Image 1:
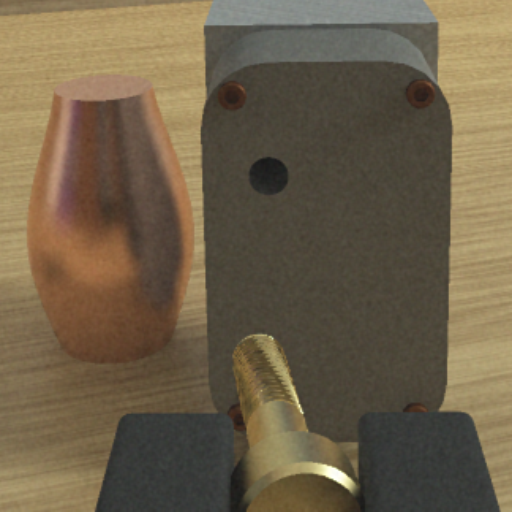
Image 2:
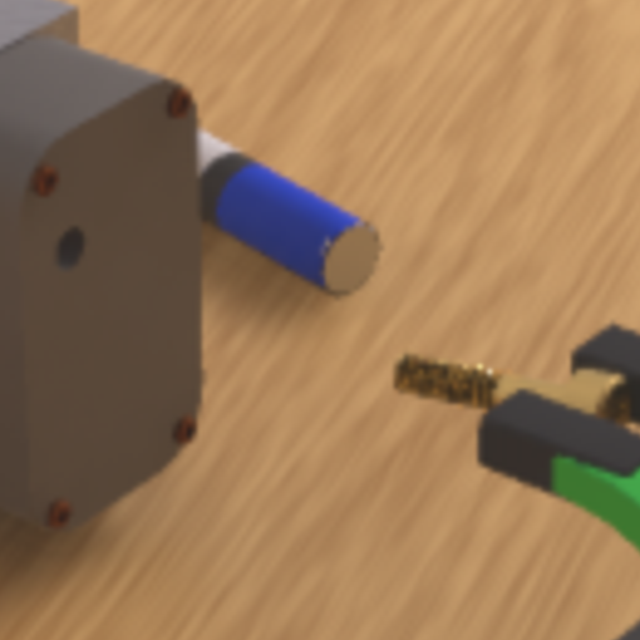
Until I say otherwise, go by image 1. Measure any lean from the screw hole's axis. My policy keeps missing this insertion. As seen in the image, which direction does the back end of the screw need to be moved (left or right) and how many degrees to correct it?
Left, 8 degrees
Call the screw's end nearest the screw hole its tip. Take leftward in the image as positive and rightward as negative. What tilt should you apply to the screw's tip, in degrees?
-8°
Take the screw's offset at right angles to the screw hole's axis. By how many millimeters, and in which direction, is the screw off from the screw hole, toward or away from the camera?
1.3 mm toward the camera
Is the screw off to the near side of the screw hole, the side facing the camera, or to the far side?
near
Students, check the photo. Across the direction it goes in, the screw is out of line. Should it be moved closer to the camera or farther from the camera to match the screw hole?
Farther
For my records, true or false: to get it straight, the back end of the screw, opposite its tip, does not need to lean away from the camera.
False
